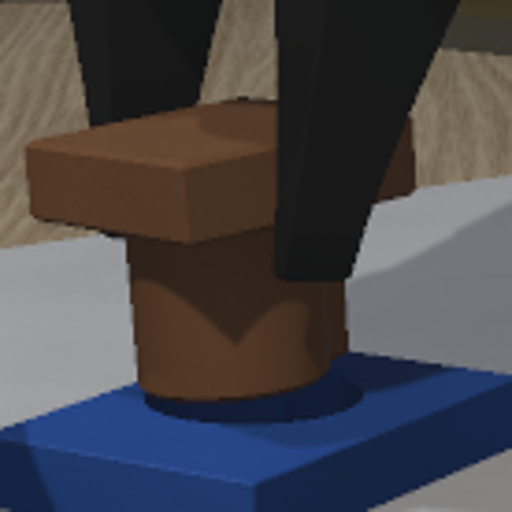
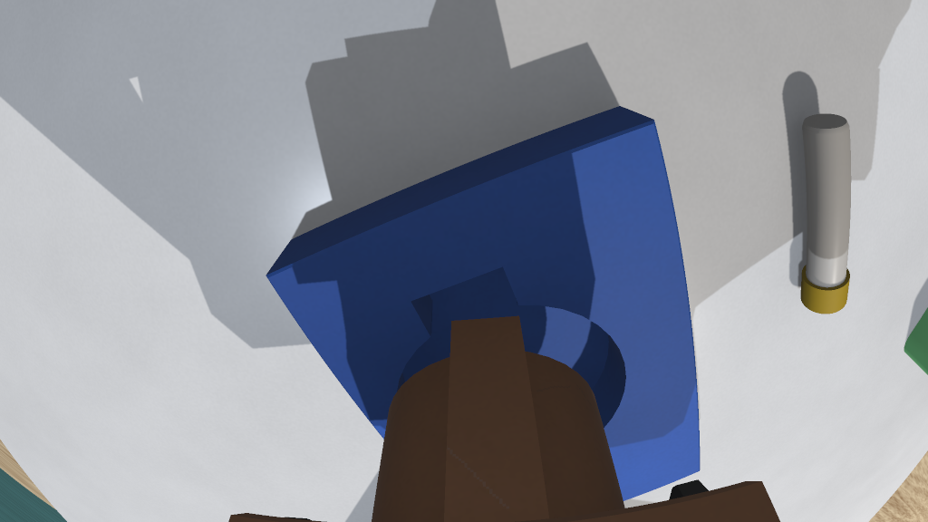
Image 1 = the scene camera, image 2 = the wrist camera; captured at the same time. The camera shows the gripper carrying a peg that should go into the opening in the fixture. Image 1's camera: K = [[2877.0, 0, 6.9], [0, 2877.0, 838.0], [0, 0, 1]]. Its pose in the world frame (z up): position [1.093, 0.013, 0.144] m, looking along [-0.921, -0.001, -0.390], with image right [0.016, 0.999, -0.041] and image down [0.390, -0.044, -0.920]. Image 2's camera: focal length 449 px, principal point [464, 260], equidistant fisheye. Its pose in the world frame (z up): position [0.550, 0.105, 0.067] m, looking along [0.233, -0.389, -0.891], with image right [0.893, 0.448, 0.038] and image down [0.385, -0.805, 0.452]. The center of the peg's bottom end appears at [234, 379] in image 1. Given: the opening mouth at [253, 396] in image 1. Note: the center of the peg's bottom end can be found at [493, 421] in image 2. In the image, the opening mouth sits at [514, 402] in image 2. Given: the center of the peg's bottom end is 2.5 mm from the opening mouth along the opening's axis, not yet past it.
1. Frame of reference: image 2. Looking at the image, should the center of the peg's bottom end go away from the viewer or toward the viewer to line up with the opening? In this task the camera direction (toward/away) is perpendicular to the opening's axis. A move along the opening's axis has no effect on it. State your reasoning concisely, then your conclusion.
Image 2: leading end at [493, 421], opening at [514, 402]
Image 1: leading end at [234, 379], opening at [253, 396]
Let g be the gap along the axis, d the offset away from image 2's camera, and s the offset to the right in image 2
s ≈ -4.0 mm
In image 2 it looks 2.5 mm out along the axis: 0.72 g + 0.7 d + 0.02 s = 2.5
In image 1 it looks 3.0 mm out along the axis: 0.97 g - 0.16 d - 0.19 s = 3.0
Solving: g = 2.5 mm, d = 1.1 mm
=> toward
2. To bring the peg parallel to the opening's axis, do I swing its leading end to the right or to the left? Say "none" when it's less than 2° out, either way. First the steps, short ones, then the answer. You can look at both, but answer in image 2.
Leading end at [493, 421]
10 mm back along its center line: [495, 470]
If it were straight, that would be at [498, 468]
The difference has a component of 3.1 px to the left
At about 6.58 px/mm, that's 3.1 / 6.58 = 0.5 mm
Its rear end leans asin(0.5 / 10) = 3° that way, so its leading end points to the right
=> left
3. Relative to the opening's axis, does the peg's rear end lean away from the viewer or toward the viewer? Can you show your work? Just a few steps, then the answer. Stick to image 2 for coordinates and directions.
Leading end at [493, 421]
10 mm back along its center line: [495, 470]
If it were straight, that would be at [498, 468]
The difference has a component of 1.7 px away from the viewer
At about 3.75 px/mm, that's 1.7 / 3.75 = 0.5 mm
Its rear end leans asin(0.5 / 10) = 3° that way, so its leading end points toward the viewer
=> away
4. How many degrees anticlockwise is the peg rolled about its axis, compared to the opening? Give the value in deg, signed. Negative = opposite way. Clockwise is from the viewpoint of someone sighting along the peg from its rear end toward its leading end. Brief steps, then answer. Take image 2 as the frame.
Across its leading end, its midline runs from [398, 425] to [587, 412]
Matched to the opening, that would run from [407, 442] to [585, 394]
So it's rolled about 17° clockwise
=> -17
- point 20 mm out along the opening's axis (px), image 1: [252, 285]
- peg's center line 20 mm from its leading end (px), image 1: [225, 270]
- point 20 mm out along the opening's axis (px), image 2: [531, 500]
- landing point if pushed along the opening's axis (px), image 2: [491, 411]
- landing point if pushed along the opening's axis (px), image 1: [234, 393]
